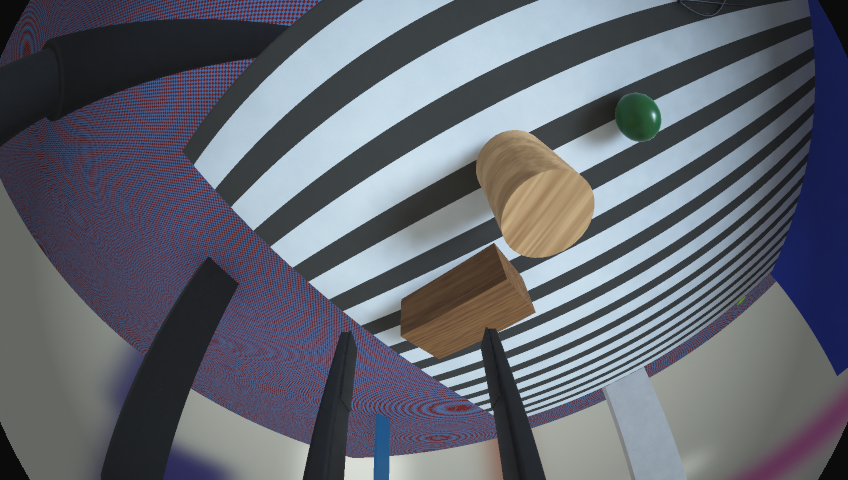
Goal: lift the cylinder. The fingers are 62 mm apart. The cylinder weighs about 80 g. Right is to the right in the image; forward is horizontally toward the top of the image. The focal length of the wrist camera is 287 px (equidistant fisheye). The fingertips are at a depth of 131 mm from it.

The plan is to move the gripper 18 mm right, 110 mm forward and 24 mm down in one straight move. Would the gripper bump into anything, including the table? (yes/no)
no

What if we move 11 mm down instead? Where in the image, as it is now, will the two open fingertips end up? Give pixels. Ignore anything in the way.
(357, 322) and (479, 319)

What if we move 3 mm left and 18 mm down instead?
(353, 311) and (471, 309)

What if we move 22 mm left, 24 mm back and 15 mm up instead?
(319, 384) and (436, 387)

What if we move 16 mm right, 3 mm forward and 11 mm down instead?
(387, 319) and (509, 314)

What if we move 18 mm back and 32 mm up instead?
(355, 414) and (486, 410)

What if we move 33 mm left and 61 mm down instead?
(318, 259) and (413, 257)

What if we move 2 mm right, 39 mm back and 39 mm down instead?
(374, 323) and (466, 321)

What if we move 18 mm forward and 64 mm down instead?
(364, 232) and (467, 230)
